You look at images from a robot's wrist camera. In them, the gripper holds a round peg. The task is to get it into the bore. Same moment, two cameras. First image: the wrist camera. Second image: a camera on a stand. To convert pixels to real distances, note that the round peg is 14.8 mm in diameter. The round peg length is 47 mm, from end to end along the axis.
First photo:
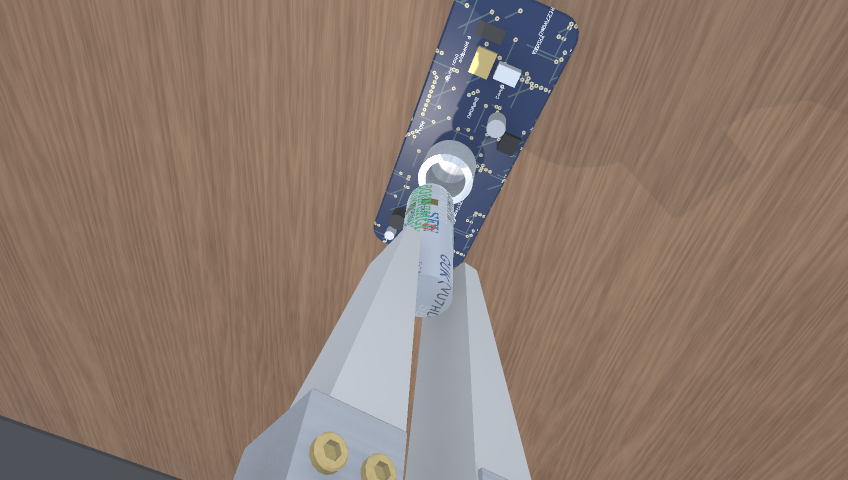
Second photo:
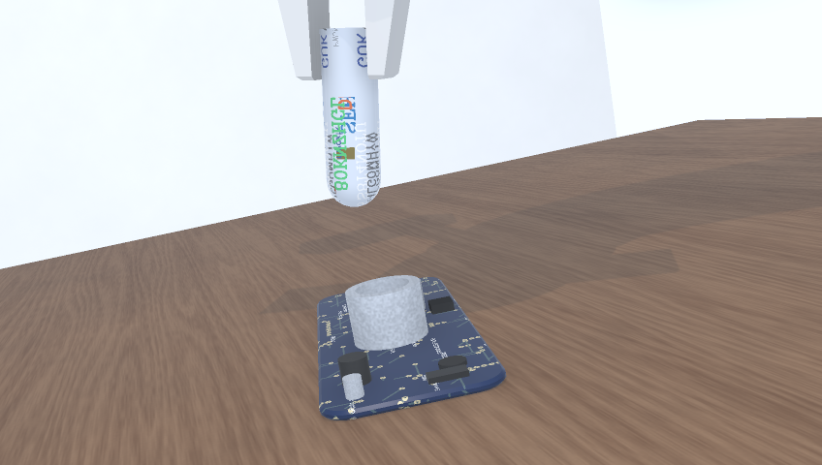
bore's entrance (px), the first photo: [445, 180]
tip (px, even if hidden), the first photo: [431, 194]
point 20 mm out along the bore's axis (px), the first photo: [436, 205]
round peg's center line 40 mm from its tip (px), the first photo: [424, 277]
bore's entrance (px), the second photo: [382, 285]
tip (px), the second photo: [354, 206]
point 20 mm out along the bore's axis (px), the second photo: [368, 214]
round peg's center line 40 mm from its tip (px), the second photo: [349, 55]
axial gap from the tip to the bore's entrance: 22 mm
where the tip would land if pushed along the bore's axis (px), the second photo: [369, 284]
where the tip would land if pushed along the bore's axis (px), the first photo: [441, 167]

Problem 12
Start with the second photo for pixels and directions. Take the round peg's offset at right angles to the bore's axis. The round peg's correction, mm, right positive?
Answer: 3 mm

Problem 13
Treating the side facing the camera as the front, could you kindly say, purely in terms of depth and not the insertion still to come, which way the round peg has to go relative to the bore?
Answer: Toward the front

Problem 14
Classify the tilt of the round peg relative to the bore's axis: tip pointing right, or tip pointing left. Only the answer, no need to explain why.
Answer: left

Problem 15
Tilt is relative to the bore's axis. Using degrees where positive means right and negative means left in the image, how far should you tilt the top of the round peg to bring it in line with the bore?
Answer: -8.3°

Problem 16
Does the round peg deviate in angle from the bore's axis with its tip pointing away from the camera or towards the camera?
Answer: away

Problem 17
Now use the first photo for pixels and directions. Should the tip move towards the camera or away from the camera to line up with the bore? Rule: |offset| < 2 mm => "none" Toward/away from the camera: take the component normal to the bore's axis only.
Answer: away

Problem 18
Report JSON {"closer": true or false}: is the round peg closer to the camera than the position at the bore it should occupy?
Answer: {"closer": true}
